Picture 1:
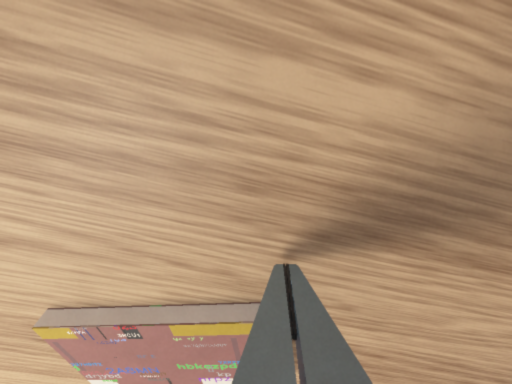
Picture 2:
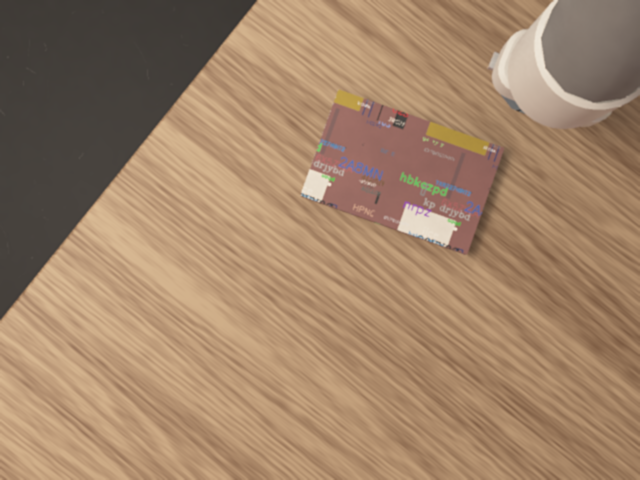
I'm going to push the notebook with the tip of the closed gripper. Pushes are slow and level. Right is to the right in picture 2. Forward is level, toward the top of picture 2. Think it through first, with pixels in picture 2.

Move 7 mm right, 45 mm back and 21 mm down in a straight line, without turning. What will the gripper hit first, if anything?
Path of the gripper's tip: (518, 108) to (521, 168)
Height above the table: 5 mm to -16 mm
After 12 mm, a finger hits the table at (521, 121).
Answer: The table
